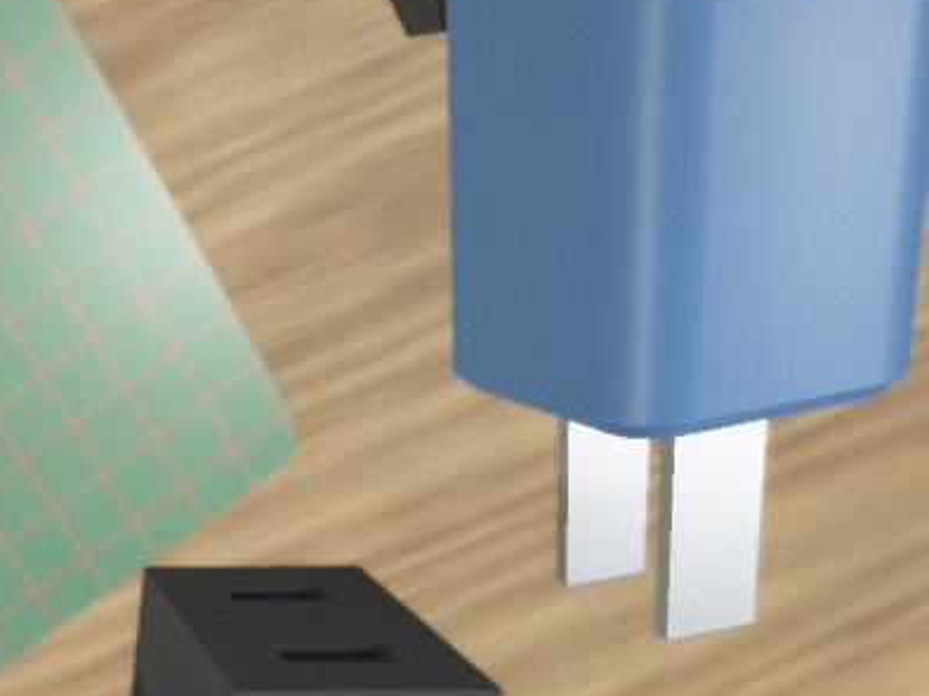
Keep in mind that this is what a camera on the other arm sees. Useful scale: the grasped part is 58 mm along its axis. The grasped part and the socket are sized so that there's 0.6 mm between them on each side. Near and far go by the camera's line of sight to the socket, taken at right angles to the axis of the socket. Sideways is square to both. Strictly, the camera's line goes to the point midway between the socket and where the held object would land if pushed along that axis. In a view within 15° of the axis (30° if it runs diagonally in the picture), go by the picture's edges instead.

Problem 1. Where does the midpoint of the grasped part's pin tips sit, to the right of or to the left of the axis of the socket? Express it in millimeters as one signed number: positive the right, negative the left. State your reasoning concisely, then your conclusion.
Leading end at (648,605), socket at (303,621)
Gap along the axis ≈ 0.8 mm
Pushed straight in, it lands at (645,615)
Its miss has a component of 334.6 px to the right
Scale that way ≈ 14.33 px/mm
Offset = 334.6 / 14.33 = 23.3 mm
Final answer: 23.3

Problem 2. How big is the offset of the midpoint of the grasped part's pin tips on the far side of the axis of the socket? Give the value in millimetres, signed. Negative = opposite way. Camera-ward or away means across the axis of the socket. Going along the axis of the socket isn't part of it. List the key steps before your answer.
Leading end at (648,605), socket at (303,621)
Gap along the axis ≈ 0.8 mm
Pushed straight in, it lands at (645,615)
Its miss has a component of 56.5 px further from the camera
Scale that way ≈ 4.21 px/mm
Offset = 56.5 / 4.21 = 13.4 mm
Final answer: 13.4

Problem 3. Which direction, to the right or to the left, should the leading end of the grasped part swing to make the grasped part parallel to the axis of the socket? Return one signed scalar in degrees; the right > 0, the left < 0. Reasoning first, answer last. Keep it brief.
Leading end at (648,605)
30 mm back along its center line: (662,204)
If it were straight, that would be at (751,197)
The difference has a component of 89.0 px to the left
At about 16.81 px/mm, that's 89.0 / 16.81 = 5.3 mm
Its tail end leans asin(5.3 / 30) = 10° that way, so its leading end points to the right
Final answer: -10

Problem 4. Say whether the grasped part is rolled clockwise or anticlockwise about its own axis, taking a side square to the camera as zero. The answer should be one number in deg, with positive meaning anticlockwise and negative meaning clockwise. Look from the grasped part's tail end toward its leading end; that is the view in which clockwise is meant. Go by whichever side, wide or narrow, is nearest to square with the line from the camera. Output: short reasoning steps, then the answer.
Across its leading end, its midline runs from (608,613) to (688,596)
Square to the camera, that would run from (601,604) to (697,605)
So it's rolled about 33° anticlockwise
Final answer: 33
